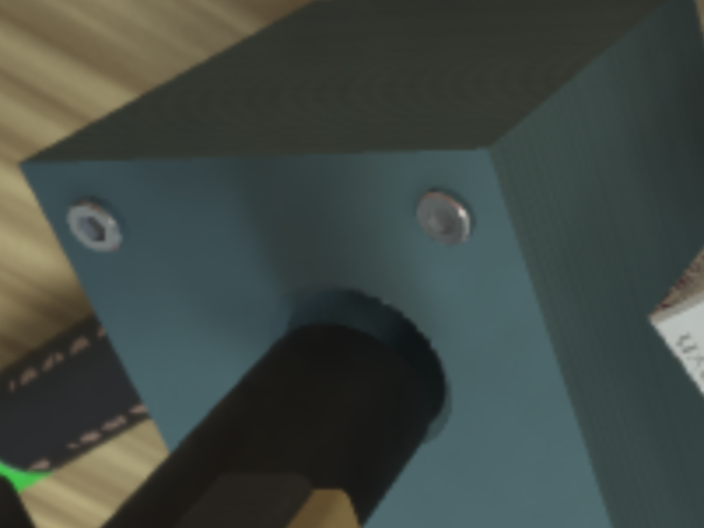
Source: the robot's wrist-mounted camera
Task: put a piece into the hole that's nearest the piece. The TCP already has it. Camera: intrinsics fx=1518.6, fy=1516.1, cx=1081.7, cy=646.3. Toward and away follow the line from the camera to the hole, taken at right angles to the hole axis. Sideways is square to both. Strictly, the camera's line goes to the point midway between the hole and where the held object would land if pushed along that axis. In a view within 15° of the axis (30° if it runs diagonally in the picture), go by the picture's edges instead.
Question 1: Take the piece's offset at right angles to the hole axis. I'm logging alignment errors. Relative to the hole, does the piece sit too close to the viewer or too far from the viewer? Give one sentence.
It sits too close to the viewer.
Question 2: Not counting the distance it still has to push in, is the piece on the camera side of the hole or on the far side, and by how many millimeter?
On the camera side, 3 mm.
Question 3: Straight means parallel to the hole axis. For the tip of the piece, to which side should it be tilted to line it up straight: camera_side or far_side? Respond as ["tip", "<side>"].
["tip", "camera_side"]
